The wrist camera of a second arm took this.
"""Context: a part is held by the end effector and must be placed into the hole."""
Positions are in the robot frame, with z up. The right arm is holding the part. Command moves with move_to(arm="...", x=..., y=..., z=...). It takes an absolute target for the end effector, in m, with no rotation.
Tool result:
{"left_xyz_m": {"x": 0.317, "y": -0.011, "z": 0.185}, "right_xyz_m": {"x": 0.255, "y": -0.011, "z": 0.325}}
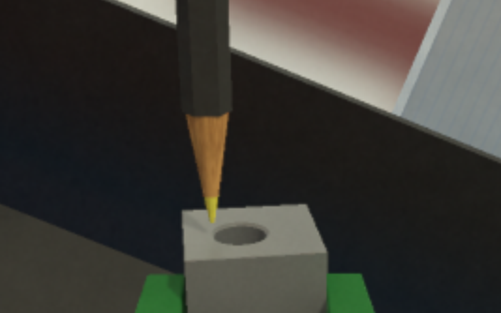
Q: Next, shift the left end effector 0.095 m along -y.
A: move_to(arm="left", x=0.317, y=-0.106, z=0.185)
